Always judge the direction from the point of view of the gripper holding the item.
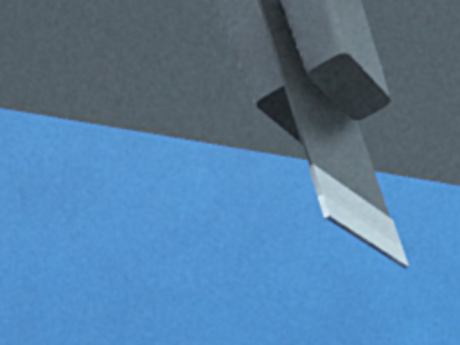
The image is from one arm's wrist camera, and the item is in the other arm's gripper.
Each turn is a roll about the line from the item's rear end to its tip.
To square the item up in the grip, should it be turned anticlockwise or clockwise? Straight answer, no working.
Anticlockwise
